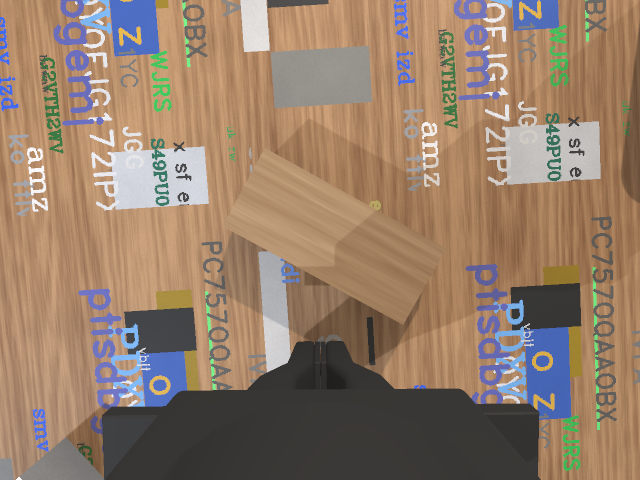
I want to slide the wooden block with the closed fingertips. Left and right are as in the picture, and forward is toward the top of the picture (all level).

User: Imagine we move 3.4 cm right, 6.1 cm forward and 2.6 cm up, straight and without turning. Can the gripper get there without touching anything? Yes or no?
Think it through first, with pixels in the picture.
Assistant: Path of the gripper's tip: [320, 363] to [412, 227]
Height above the table: 0.4 cm to 3.1 cm
After 2.4 cm, a finger hits the wooden block at [373, 307].
Answer: No

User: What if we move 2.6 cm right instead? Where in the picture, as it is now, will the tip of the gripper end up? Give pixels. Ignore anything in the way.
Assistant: [378, 363]
